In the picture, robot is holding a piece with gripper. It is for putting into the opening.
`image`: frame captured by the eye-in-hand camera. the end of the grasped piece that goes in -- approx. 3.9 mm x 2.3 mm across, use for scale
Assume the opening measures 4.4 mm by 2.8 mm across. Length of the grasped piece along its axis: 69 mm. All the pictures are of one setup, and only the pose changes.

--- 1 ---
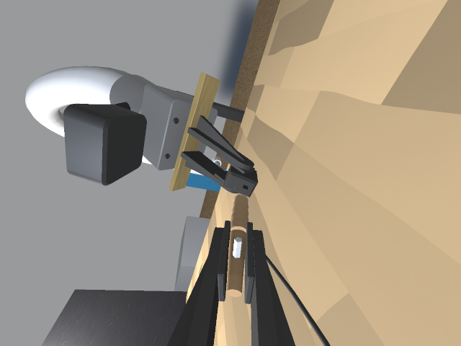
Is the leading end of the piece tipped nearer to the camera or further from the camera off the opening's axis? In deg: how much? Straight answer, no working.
6 deg further
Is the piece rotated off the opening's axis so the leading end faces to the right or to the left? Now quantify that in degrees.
0 deg
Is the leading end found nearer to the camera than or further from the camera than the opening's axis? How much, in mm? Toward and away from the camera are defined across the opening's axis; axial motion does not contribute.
0.8 mm further

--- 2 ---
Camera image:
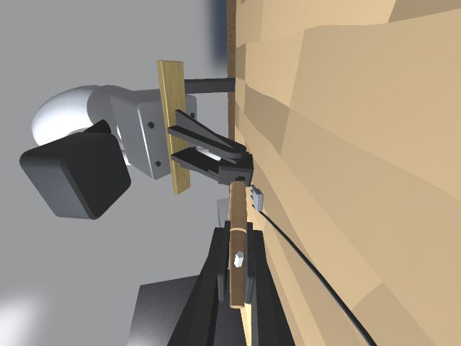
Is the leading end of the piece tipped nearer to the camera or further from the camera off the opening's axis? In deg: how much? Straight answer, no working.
4 deg nearer
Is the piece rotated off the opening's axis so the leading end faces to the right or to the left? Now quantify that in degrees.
1 deg left
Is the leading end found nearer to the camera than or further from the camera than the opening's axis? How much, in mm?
0.3 mm nearer

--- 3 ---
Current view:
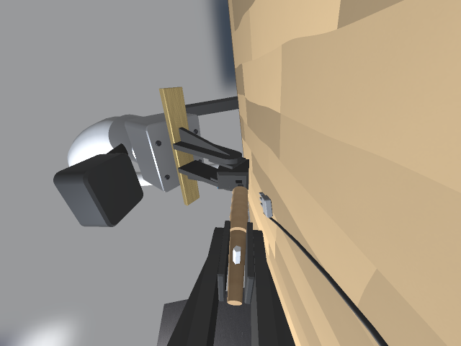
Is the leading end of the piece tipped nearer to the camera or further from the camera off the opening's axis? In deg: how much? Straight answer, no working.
1 deg nearer
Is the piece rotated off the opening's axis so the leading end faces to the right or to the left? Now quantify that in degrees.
1 deg left
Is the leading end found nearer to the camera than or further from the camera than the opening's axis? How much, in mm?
1.2 mm nearer
